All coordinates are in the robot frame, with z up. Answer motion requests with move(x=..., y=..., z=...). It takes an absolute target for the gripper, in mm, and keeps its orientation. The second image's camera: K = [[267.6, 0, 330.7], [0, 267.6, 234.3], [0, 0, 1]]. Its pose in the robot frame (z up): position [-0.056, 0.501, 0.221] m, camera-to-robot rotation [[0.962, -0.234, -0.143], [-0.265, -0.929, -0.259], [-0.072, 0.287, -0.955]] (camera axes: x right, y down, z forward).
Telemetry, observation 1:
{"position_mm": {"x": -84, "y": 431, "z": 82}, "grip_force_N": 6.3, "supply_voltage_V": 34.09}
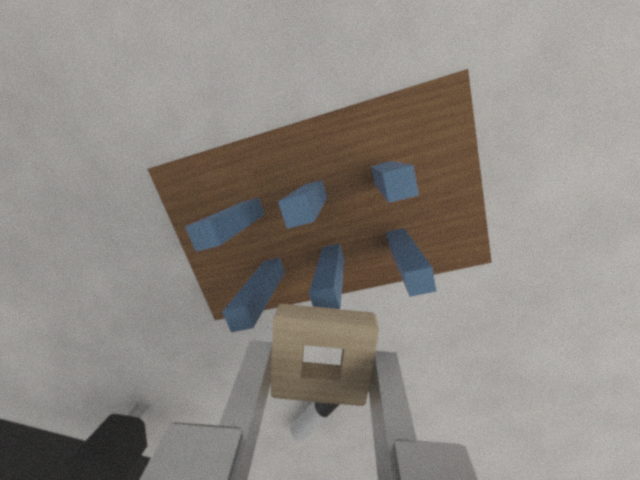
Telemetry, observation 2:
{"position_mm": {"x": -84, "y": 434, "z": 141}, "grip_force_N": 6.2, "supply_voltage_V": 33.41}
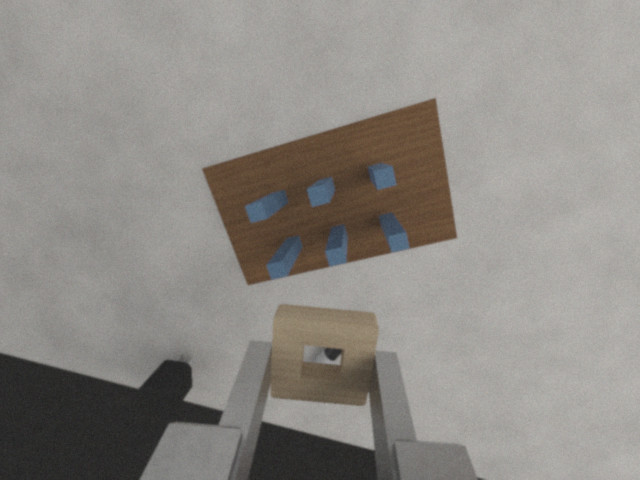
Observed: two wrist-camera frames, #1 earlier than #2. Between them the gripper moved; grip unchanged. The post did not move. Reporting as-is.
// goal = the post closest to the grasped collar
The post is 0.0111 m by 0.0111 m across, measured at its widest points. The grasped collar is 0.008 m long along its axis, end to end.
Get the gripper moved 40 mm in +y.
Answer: move(x=-84, y=474, z=141)
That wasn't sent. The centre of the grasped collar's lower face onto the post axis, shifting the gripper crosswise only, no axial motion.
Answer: move(x=-81, y=442, z=141)
